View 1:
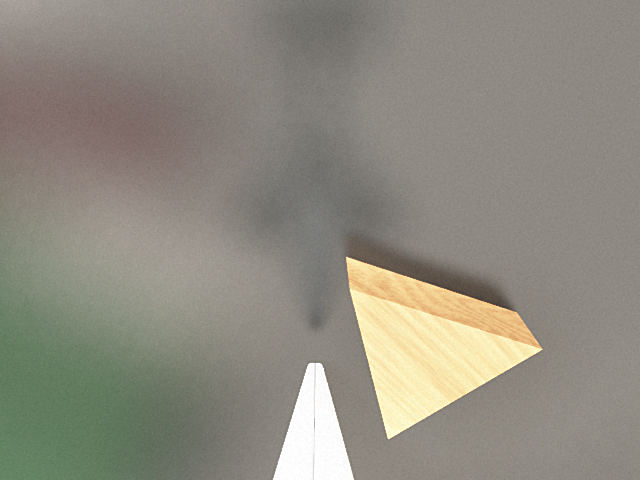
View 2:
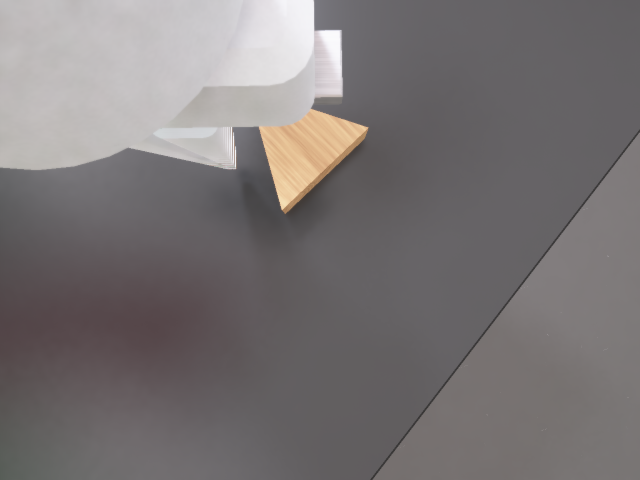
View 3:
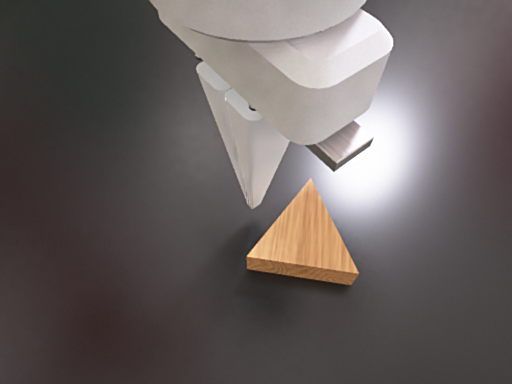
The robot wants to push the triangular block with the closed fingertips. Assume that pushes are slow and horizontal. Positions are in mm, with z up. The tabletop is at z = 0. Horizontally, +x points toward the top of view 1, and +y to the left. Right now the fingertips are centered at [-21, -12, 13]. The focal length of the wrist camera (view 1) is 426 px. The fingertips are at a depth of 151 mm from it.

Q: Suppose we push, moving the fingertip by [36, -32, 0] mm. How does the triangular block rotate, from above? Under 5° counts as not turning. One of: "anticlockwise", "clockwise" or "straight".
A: clockwise

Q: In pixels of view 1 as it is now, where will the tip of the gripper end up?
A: [414, 282]
